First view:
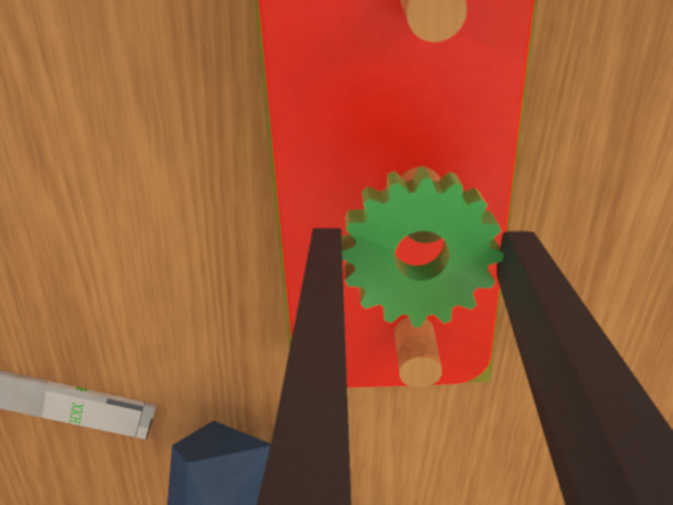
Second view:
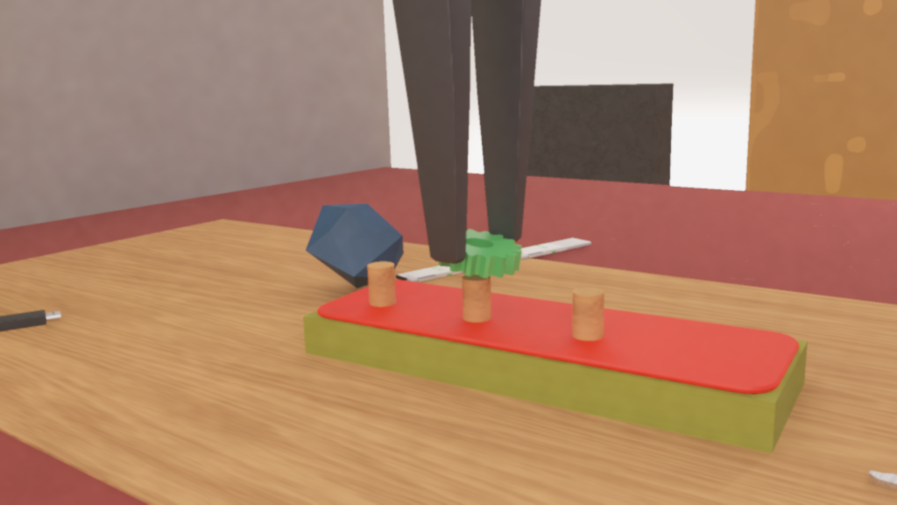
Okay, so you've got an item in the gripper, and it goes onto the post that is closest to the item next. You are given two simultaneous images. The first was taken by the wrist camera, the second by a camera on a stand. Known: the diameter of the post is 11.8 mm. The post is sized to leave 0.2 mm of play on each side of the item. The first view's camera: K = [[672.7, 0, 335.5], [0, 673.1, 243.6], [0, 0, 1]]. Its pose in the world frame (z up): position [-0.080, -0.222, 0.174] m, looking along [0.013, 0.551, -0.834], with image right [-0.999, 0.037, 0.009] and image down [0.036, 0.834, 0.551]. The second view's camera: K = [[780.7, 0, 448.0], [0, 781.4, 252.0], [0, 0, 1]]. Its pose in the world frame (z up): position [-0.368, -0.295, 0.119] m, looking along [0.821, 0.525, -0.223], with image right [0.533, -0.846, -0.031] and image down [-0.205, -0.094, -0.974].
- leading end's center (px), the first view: [417, 241]
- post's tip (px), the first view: [427, 222]
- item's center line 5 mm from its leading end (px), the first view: [420, 250]
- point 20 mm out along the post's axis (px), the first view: [438, 272]
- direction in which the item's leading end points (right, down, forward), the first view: [0.00, -0.39, 0.92]
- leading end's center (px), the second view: [476, 262]
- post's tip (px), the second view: [476, 277]
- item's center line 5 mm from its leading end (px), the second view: [477, 250]
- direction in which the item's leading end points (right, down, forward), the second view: [-0.13, 0.94, 0.32]
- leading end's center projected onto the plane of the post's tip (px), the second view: [476, 275]
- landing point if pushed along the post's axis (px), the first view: [415, 228]

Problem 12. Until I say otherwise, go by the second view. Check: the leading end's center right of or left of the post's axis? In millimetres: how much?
right, 0.1 mm

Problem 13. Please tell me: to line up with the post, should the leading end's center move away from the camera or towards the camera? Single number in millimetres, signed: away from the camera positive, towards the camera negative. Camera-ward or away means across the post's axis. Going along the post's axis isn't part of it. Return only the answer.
-3.3

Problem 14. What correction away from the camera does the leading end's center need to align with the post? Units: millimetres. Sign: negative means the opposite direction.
-3.3

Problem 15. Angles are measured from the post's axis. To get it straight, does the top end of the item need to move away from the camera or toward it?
Away

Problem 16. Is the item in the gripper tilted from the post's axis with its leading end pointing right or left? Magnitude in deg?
left, 9.1°

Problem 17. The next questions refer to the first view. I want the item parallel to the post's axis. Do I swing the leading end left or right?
right
